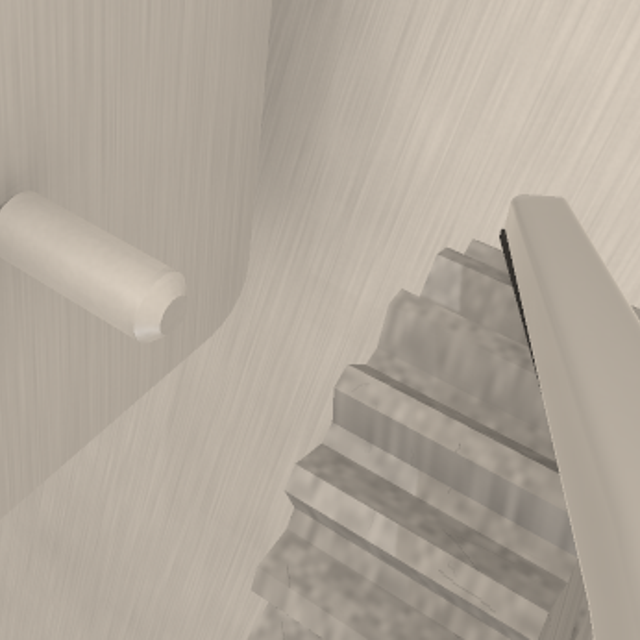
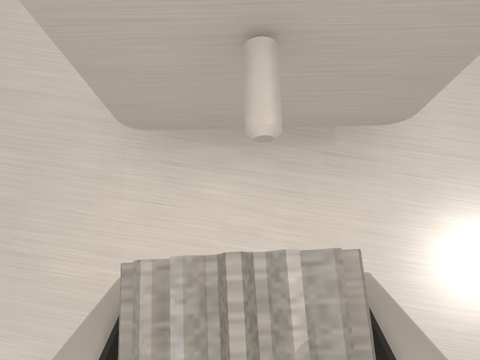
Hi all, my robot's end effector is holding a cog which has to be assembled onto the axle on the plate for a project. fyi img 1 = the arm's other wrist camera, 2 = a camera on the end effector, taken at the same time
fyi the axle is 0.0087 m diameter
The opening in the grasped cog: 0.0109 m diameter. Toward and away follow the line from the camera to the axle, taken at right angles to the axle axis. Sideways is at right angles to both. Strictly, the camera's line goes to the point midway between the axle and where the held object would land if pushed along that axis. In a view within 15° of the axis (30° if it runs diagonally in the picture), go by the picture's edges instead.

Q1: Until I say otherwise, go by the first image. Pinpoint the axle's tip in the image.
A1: (174, 315)
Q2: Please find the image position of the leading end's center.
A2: (386, 467)
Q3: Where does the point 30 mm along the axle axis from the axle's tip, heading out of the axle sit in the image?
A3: (411, 453)
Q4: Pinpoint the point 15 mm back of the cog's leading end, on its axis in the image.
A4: (522, 543)
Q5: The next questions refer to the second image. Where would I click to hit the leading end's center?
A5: (241, 258)
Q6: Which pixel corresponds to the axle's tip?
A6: (264, 139)
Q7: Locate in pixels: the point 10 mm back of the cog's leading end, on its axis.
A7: (244, 307)
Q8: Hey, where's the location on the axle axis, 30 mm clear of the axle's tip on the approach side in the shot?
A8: (269, 272)
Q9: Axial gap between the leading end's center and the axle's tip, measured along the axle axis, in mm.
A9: 27.0 mm
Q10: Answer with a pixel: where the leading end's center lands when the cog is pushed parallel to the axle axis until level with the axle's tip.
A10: (239, 142)
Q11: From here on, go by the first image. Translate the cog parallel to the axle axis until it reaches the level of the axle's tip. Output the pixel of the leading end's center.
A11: (182, 345)
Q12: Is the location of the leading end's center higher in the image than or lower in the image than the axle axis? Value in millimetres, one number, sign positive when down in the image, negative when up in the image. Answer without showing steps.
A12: 2.4
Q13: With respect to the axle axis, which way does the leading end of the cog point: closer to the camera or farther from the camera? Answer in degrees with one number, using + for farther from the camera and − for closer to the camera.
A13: 1.4
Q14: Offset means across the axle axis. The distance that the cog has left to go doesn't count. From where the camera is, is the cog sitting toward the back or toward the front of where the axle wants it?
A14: back
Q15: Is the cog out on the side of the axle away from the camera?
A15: Yes
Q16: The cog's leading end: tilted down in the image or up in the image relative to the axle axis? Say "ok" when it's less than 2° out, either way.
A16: ok
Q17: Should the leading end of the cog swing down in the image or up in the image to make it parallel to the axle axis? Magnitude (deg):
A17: 1.5° up
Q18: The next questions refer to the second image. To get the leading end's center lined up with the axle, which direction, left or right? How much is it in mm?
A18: 5.8 mm right
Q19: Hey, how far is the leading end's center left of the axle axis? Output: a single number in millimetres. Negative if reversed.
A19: 5.8
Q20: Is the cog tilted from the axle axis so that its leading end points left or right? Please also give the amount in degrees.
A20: 2.1° left
